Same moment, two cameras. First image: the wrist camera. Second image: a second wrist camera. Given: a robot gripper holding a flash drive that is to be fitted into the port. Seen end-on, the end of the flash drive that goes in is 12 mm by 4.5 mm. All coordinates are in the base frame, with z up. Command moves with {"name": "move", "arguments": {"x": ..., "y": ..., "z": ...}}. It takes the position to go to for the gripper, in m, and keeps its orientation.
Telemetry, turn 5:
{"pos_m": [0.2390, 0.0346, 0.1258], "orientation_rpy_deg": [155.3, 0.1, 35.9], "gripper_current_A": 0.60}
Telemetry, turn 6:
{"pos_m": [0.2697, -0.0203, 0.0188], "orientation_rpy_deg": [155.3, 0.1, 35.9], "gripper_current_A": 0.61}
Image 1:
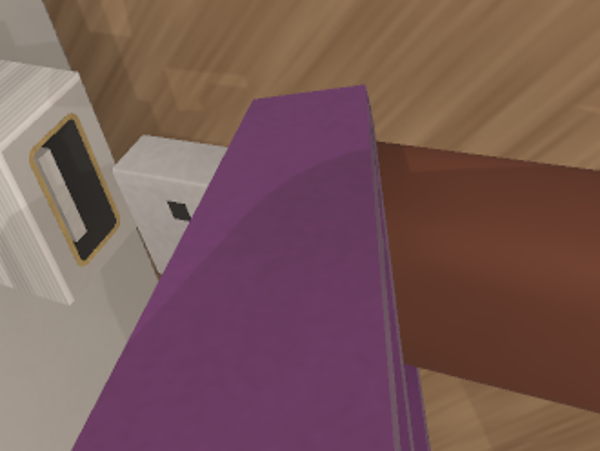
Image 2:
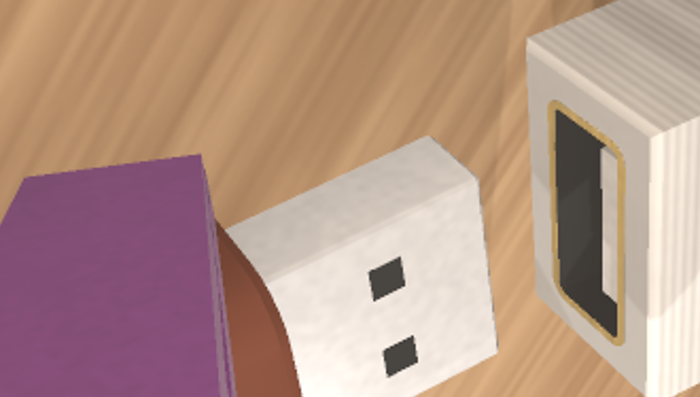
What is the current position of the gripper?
[0.2697, -0.0203, 0.0188]
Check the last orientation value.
[155.3, 0.1, 35.9]
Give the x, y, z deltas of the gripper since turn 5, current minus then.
[0.0307, -0.0549, -0.1070]
